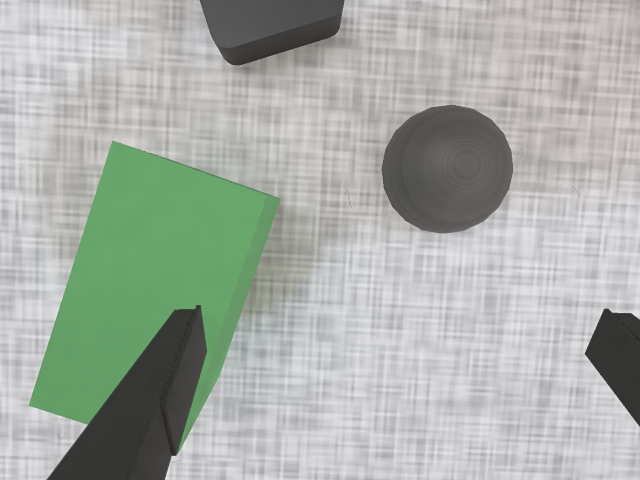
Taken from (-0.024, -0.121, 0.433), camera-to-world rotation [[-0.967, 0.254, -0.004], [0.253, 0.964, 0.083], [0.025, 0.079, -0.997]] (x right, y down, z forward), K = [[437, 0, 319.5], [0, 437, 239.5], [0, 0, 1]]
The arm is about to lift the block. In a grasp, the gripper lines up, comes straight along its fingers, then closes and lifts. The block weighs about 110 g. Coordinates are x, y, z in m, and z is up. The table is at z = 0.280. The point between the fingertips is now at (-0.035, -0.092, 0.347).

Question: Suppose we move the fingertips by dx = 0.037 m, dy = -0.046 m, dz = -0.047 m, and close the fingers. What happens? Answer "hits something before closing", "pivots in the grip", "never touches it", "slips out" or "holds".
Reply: holds

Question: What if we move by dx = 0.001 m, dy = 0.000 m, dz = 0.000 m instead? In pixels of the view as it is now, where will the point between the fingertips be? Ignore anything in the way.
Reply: (397, 331)
